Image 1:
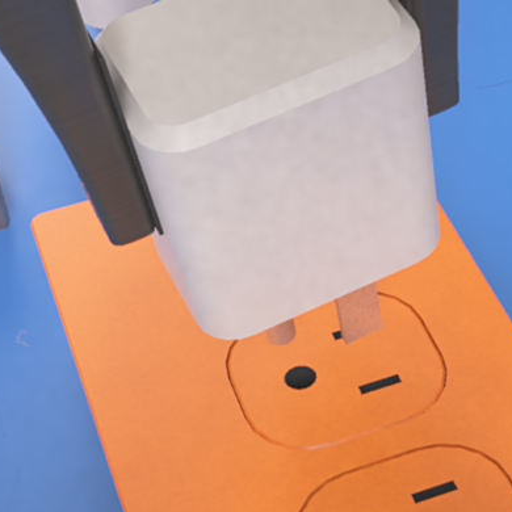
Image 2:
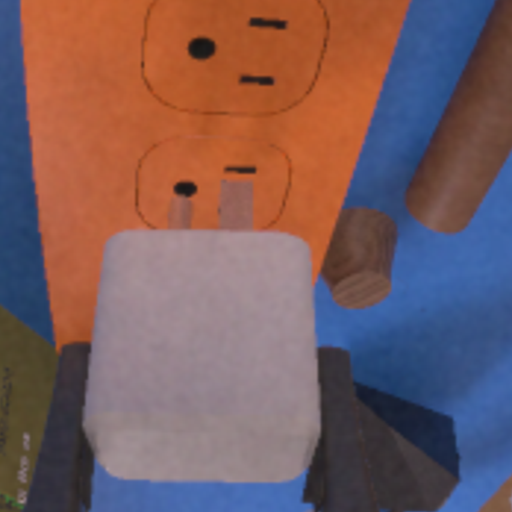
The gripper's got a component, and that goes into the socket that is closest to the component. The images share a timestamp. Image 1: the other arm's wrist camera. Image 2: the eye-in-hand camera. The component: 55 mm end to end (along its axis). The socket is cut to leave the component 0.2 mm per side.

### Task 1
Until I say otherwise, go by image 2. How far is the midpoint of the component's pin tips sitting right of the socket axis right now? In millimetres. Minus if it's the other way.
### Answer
-0.7
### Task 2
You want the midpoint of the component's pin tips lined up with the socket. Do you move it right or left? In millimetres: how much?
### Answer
Right, 0.7 mm
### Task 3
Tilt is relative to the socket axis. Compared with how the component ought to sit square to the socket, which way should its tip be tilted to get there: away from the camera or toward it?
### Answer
Away from the camera
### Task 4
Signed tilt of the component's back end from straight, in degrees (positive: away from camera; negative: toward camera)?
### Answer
+3°
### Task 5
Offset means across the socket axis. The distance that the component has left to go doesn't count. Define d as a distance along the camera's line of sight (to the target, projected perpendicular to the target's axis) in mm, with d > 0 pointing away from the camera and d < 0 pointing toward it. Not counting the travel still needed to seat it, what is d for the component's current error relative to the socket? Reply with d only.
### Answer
-3.8
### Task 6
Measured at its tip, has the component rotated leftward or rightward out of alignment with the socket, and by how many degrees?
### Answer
Rightward, 4°
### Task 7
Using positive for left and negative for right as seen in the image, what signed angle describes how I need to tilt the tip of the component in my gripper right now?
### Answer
4°
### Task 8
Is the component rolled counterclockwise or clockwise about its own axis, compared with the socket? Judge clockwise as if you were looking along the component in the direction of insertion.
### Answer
Counterclockwise
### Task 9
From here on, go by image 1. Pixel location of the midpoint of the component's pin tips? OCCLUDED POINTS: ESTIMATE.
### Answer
[315, 320]
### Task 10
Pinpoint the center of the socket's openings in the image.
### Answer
[335, 366]
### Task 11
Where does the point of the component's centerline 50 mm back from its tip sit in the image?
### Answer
[257, 61]
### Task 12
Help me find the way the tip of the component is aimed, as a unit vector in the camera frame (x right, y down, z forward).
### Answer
[0.08, 0.54, 0.84]
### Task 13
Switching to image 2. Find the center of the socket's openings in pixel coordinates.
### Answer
[212, 190]
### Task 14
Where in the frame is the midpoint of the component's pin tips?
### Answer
[210, 202]
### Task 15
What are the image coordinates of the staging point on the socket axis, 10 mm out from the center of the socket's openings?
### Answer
[215, 224]
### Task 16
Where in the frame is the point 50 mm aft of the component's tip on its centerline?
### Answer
[202, 432]
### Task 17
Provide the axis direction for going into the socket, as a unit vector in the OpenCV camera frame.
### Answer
[-0.10, -0.83, 0.55]
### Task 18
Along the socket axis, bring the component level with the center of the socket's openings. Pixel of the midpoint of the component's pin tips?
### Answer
[208, 177]
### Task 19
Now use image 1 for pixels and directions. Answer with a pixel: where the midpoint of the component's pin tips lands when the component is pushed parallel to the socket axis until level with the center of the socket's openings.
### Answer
[320, 353]
